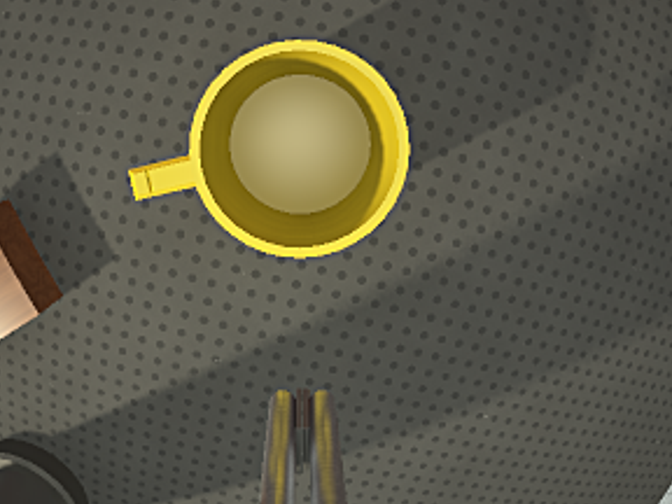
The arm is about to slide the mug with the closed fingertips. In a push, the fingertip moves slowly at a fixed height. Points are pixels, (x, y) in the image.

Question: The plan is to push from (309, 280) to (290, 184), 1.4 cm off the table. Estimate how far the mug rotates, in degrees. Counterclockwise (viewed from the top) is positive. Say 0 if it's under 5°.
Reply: 0

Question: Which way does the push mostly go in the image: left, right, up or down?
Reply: up
